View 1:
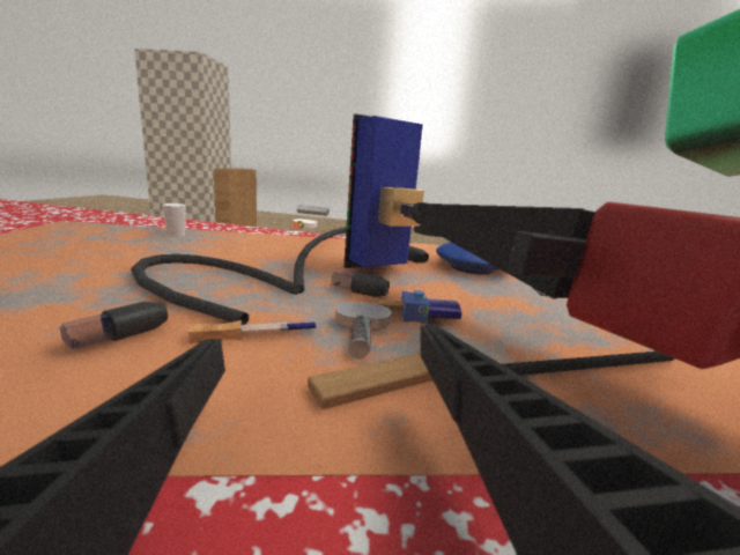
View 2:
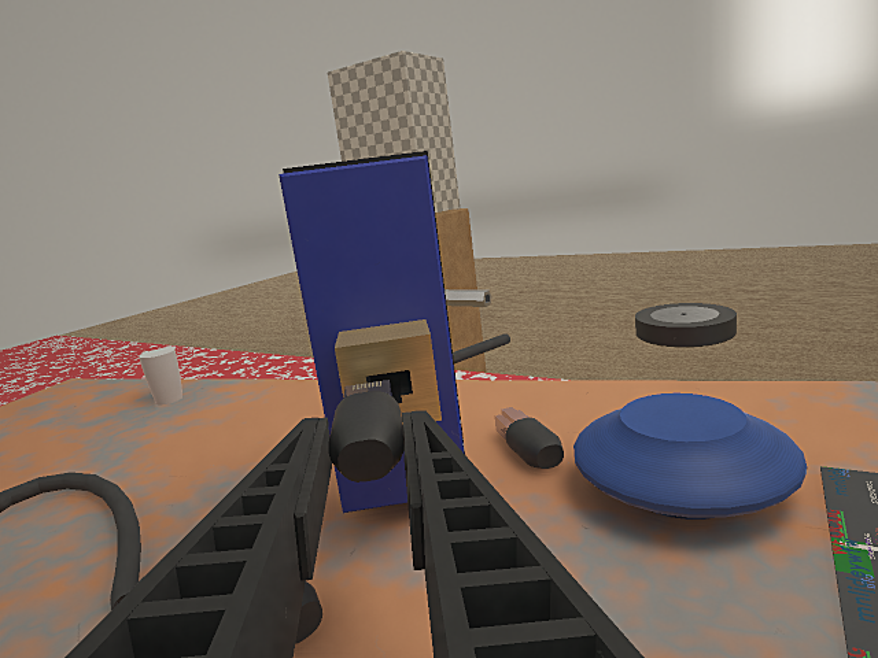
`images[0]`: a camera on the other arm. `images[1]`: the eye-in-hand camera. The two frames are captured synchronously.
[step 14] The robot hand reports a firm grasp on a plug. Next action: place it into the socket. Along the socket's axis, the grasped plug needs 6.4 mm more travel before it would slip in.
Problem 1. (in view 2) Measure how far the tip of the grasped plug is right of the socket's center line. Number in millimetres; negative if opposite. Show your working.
Tip at (369, 394), socket at (389, 385)
Gap along the axis ≈ 6.4 mm
Pushed straight in, it lands at (369, 386)
Its miss has a component of 19.8 px left
Scale that way ≈ 3.65 px/mm
Offset = 19.8 / 3.65 = 5.4 mm
Answer: -5.4
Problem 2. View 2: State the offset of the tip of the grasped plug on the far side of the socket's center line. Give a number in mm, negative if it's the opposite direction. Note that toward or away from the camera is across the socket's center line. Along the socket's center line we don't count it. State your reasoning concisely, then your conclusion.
View 2: tip at (369, 394), socket at (389, 385)
View 1: tip at (406, 208), socket at (407, 208)
Let g be the gap along the axis, d the offset away from view 2's camera, and s the offset to the right in view 2
s ≈ -5.4 mm
In view 2 it looks 2.2 mm out along the axis: 0.33 g + 0.94 d + 0.05 s = 2.2
In view 1 it looks -0.5 mm out along the axis: 0.6 g + 0.01 d + 0.8 s = -0.5
Solving: g = 6.4 mm, d = 0.4 mm
Answer: 0.4
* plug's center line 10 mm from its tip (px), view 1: (415, 210)
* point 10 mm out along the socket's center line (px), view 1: (416, 210)
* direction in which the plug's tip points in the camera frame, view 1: [-0.50, -0.30, 0.81]
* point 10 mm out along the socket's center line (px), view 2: (390, 398)
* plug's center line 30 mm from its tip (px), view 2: (366, 443)
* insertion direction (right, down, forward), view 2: [-0.10, -0.24, 0.97]
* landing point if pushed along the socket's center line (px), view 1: (401, 207)
